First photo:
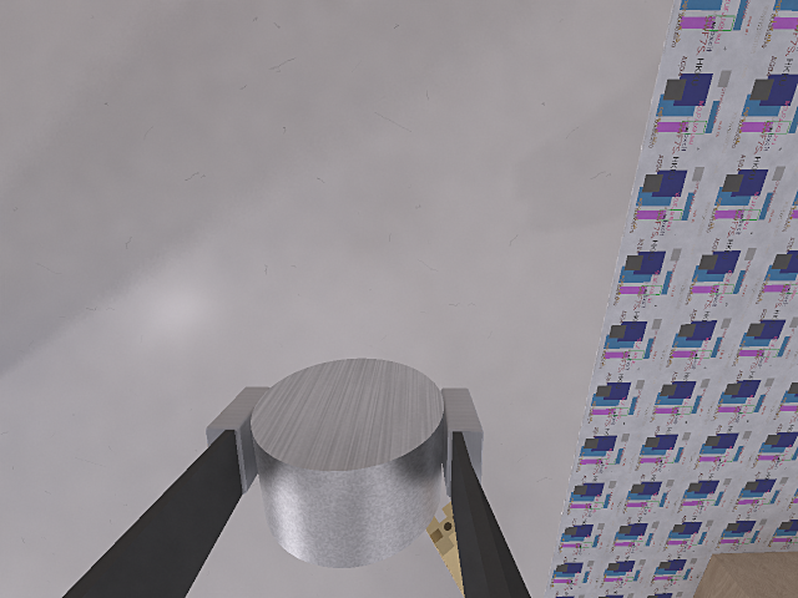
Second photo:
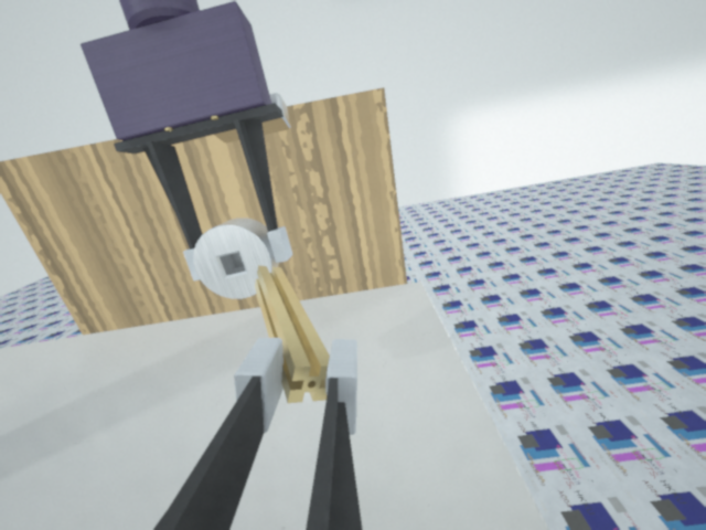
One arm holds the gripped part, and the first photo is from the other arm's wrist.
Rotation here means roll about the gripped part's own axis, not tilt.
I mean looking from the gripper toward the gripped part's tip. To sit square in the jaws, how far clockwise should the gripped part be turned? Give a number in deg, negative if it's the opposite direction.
-14
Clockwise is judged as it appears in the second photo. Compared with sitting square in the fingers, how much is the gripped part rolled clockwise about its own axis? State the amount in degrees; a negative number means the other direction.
14
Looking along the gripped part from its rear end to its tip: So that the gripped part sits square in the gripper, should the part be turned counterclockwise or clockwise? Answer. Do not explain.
counterclockwise
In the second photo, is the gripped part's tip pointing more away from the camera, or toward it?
away
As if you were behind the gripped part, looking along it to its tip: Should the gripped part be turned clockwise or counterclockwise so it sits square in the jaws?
counterclockwise
